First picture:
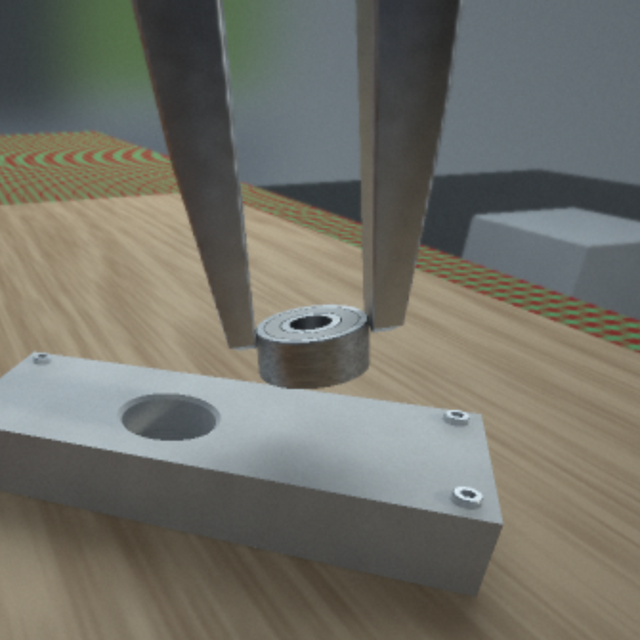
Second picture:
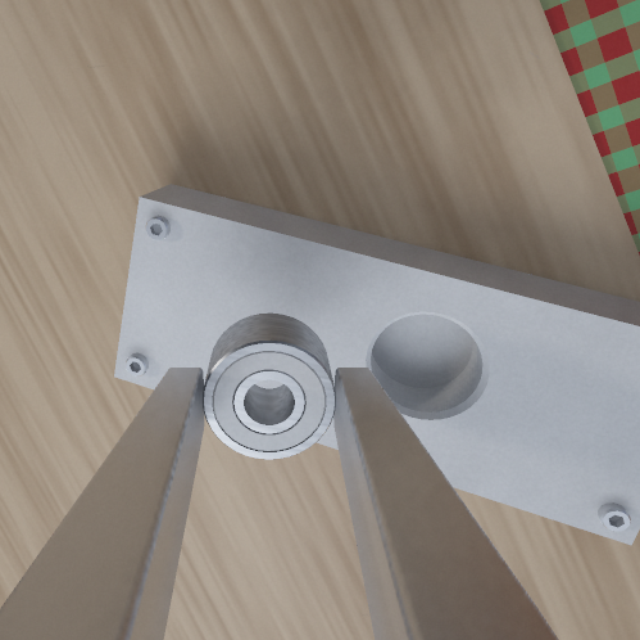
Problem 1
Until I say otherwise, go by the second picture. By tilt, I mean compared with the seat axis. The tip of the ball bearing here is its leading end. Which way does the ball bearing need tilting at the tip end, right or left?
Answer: Right

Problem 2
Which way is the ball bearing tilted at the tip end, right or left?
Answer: Left

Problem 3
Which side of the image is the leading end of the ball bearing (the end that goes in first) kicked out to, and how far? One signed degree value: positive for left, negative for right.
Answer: 11°

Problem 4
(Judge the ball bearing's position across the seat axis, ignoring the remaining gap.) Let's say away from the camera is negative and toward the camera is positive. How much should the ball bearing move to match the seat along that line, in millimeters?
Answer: -6.3 mm

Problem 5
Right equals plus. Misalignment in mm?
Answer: -29.0 mm

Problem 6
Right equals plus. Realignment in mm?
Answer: 29.0 mm

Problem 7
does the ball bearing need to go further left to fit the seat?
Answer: no
